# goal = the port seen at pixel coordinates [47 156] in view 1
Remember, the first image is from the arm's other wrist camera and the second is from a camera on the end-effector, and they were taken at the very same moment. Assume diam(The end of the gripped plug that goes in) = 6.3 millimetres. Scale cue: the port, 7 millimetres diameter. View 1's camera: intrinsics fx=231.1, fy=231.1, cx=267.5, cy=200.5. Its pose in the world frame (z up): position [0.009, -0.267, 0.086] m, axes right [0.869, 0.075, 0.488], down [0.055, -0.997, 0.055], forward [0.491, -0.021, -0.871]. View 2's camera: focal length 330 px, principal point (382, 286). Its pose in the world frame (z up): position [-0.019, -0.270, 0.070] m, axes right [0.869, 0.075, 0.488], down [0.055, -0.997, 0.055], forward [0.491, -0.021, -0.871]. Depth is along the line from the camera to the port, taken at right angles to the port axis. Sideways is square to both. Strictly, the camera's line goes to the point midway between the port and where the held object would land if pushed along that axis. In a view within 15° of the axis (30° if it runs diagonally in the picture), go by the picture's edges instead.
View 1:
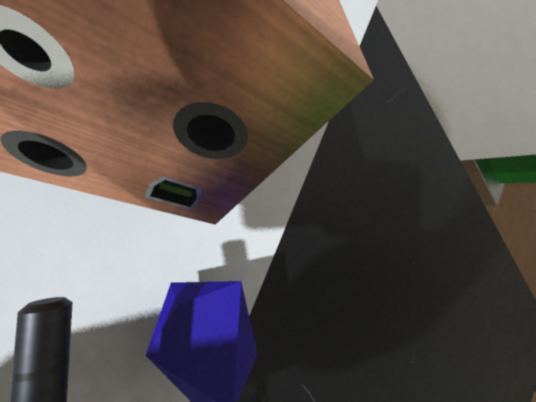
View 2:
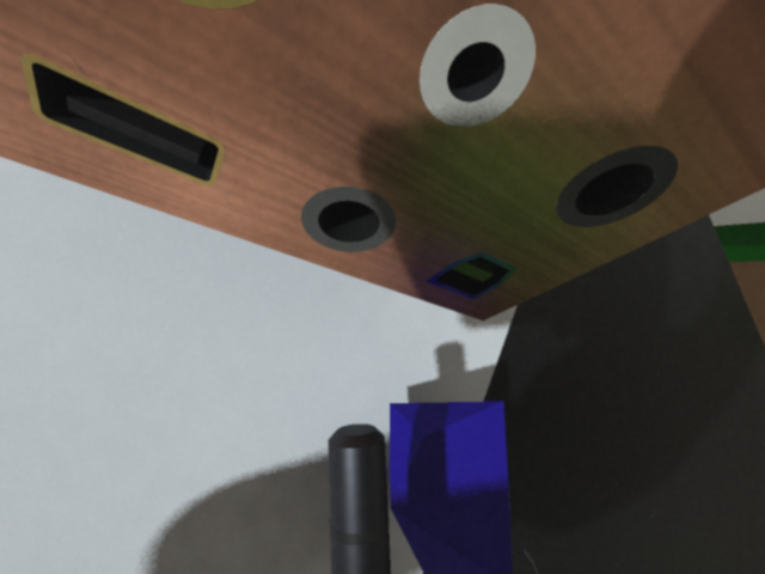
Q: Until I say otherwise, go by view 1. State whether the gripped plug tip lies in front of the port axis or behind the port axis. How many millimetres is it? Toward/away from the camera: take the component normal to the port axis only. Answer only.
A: 7.4 mm behind

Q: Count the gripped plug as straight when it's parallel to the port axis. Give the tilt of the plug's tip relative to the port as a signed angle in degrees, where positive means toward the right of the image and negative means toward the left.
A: -18°

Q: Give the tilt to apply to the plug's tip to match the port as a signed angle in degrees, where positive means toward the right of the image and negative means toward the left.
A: +18°

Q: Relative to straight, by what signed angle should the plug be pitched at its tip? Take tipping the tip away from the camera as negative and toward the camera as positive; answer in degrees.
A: -16°

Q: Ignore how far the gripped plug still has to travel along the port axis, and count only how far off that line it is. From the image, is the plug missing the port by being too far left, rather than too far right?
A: No

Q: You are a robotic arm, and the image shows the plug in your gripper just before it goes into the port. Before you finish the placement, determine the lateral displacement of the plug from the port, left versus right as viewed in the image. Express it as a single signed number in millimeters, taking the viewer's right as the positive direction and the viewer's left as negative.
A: +8.6 mm
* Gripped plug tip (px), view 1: (47, 300)
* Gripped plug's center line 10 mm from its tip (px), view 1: (42, 368)
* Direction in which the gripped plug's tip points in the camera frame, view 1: [-0.05, -0.99, 0.13]
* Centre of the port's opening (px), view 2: (349, 223)
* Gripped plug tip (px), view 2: (356, 429)
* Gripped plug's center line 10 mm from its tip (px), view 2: (359, 526)
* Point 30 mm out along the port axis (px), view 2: (331, 558)
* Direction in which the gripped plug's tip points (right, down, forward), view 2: [-0.05, -0.99, 0.13]
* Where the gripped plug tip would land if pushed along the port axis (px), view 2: (360, 277)
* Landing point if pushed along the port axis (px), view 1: (95, 194)
